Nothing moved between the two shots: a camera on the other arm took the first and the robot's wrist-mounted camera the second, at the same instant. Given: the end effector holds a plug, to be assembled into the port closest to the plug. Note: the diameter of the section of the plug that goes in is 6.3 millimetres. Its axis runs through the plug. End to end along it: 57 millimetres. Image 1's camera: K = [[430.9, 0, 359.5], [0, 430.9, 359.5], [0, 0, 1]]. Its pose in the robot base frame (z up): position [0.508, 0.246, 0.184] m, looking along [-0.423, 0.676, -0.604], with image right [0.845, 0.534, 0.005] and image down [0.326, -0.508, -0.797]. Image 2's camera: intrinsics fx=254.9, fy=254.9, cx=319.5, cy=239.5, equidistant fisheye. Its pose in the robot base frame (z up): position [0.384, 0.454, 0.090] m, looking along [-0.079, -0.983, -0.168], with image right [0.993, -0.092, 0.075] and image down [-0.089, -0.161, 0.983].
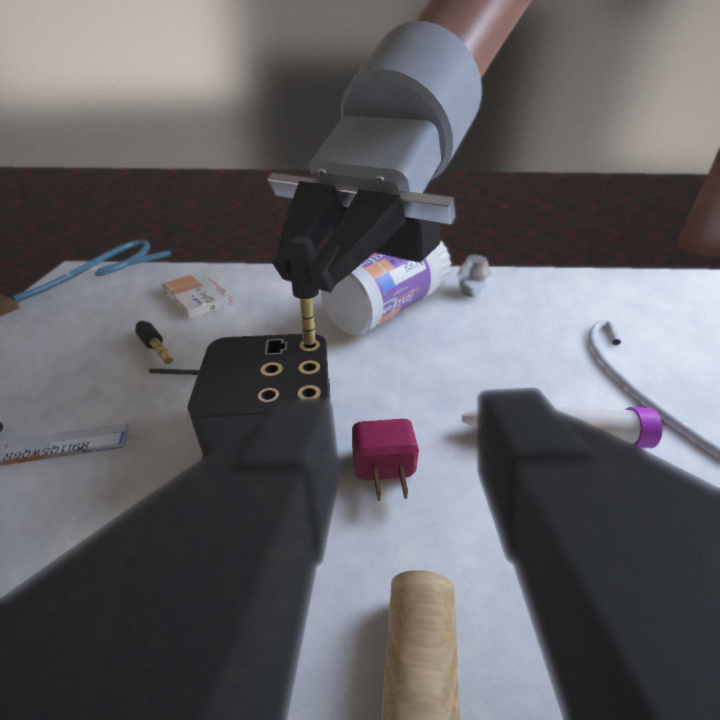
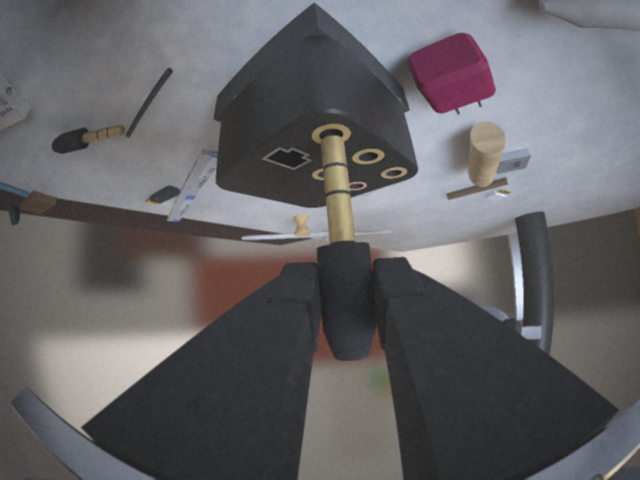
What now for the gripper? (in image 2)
It's lined up and straight, so slide it straight in.
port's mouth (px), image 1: x=309, y=345
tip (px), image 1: x=309, y=342
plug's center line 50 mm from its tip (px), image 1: x=302, y=254
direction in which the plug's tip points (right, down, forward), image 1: [-0.01, 0.80, 0.60]
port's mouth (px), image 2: x=331, y=135
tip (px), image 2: x=331, y=139
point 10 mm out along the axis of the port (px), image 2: x=334, y=166
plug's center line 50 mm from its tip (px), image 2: x=349, y=328
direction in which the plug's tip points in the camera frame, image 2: [-0.08, -0.98, 0.17]
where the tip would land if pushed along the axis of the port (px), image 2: x=331, y=134
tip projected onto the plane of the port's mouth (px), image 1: x=309, y=344
